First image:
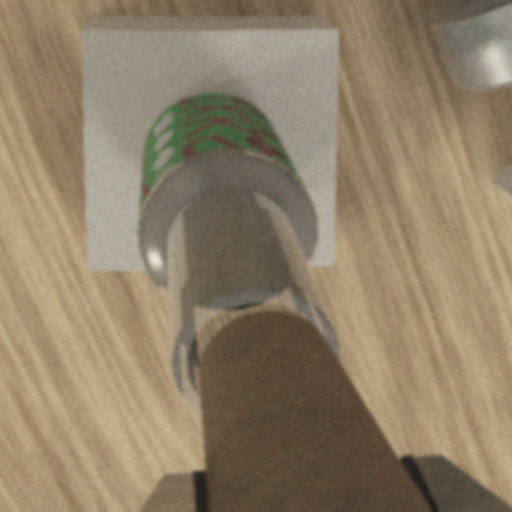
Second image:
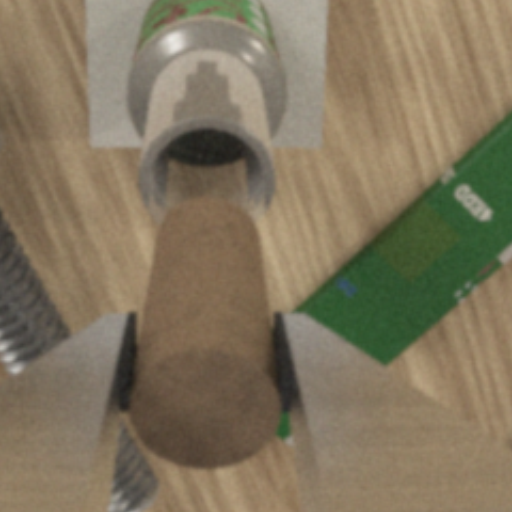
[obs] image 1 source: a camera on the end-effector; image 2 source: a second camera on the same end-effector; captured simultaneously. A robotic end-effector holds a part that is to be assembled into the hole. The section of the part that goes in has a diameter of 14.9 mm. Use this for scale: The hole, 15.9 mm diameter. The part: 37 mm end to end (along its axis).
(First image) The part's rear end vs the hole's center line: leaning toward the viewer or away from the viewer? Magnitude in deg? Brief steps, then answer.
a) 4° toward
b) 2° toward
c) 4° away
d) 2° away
If it were straight, the part would be seen about 30° from end-on
It's seen about 26° from end-on
Its rear end leans 30 - 26 = 4° toward the viewer, so its leading end points away from the viewer
So: a
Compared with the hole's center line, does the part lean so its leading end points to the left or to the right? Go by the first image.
Left
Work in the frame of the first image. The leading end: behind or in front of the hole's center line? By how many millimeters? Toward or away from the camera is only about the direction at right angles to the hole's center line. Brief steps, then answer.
The first image: leading end at (266, 370), hole at (256, 363)
The second image: leading end at (208, 243), hole at (207, 182)
Let g be the gap along the axis, d the offset away from the first image's camera, and s the offset to the right in the first image
s ≈ 0.8 mm
In the first image it looks 1.0 mm out along the axis: 0.49 g + 0.87 d - 0.01 s = 1.0
In the second image it looks 8.1 mm out along the axis: 0.36 g - 0.92 d + 0.18 s = 8.1
Solving: g = 10.3 mm, d = -4.6 mm
So: In front, 4.6 mm
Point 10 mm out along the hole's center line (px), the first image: (266, 407)
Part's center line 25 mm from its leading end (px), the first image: (307, 497)
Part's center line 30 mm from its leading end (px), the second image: (205, 375)
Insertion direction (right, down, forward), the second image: [0.00, -0.43, 0.90]
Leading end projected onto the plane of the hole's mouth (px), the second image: (208, 213)
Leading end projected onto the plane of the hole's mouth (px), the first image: (256, 327)
